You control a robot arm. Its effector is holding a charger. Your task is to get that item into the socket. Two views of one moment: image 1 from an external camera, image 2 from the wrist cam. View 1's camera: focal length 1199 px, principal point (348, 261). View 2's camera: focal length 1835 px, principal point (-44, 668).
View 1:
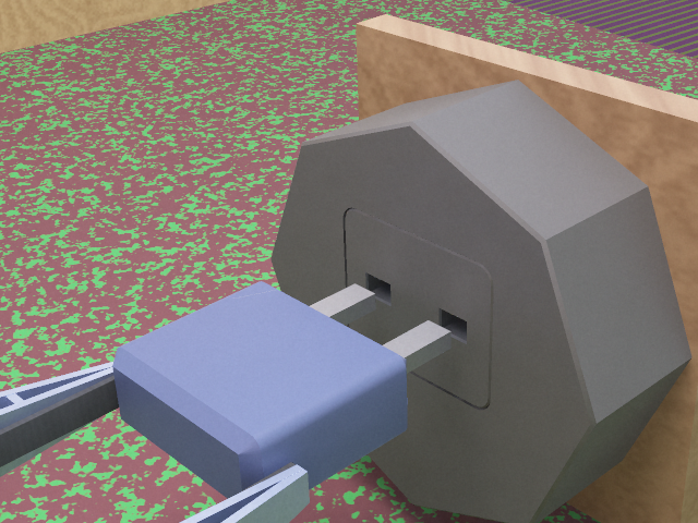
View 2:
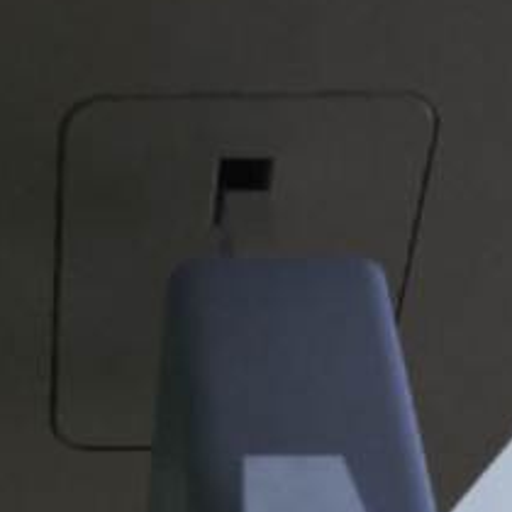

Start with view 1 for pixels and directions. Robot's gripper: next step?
It's lined up and straight, so slide it straight in.
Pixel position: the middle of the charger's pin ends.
(403, 313)
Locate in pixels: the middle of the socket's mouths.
(414, 307)
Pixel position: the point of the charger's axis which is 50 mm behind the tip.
(212, 415)
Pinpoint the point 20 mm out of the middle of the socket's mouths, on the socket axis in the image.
(345, 343)
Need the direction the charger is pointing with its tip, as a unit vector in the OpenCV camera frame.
[0.73, -0.35, 0.58]
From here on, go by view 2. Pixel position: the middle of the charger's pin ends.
(231, 311)
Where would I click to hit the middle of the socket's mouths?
(229, 287)
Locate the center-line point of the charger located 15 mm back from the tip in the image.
(244, 413)
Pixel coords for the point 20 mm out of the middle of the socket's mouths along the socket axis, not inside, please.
(248, 422)
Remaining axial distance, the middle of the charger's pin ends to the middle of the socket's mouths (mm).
3.5 mm
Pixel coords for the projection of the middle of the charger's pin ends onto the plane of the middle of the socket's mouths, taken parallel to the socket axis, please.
(228, 288)
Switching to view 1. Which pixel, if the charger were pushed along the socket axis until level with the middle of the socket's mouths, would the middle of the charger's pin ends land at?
(414, 307)
